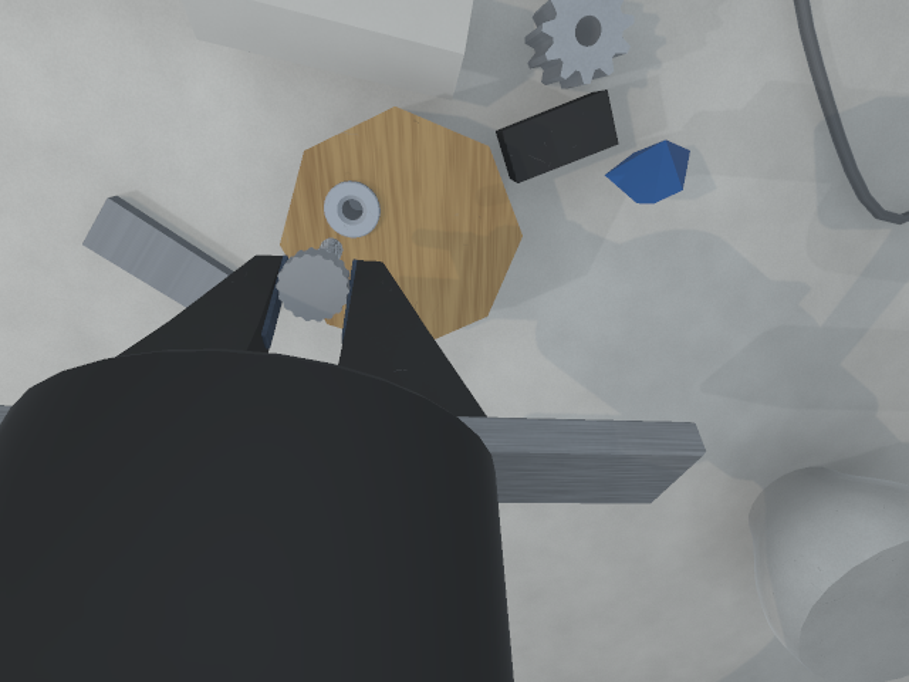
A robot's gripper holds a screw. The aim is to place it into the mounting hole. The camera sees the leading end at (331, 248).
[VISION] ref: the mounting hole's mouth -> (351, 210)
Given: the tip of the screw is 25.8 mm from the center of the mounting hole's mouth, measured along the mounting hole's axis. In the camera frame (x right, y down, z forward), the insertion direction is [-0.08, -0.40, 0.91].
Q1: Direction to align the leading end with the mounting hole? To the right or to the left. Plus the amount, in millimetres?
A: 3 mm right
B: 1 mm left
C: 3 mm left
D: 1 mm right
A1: A
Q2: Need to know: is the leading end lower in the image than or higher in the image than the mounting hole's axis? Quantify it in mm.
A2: 6 mm lower
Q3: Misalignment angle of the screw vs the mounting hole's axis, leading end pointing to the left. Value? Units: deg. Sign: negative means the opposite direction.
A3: 2
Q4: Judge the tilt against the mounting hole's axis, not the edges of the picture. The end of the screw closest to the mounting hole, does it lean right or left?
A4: It leans left.
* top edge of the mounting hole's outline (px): (351, 199)
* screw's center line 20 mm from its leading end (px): (322, 268)
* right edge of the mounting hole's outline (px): (362, 210)
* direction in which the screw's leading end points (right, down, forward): [-0.12, -0.40, 0.91]
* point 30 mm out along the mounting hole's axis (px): (339, 229)
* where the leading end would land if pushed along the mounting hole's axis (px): (343, 229)
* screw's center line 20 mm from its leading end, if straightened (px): (319, 268)
